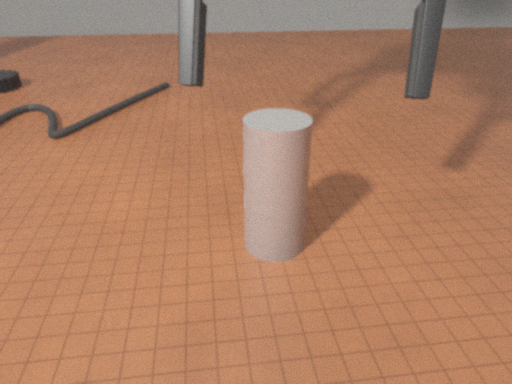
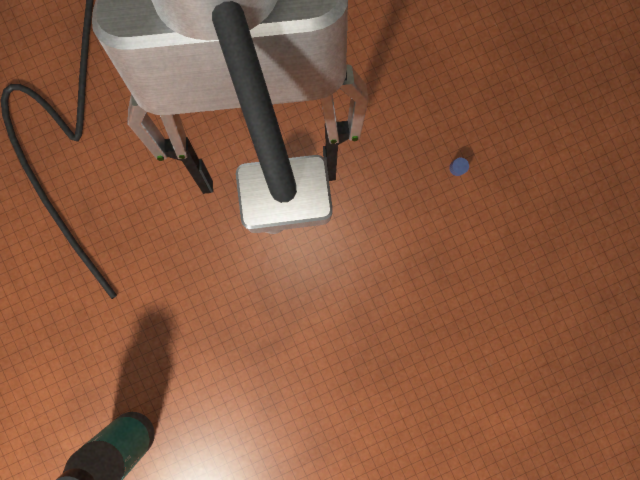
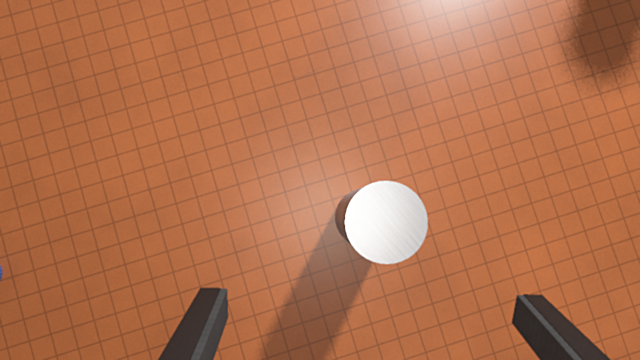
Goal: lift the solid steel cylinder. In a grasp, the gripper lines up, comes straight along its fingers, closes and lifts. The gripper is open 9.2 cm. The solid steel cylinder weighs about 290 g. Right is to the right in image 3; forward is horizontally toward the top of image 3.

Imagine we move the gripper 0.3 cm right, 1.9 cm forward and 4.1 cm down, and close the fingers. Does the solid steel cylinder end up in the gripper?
Yes
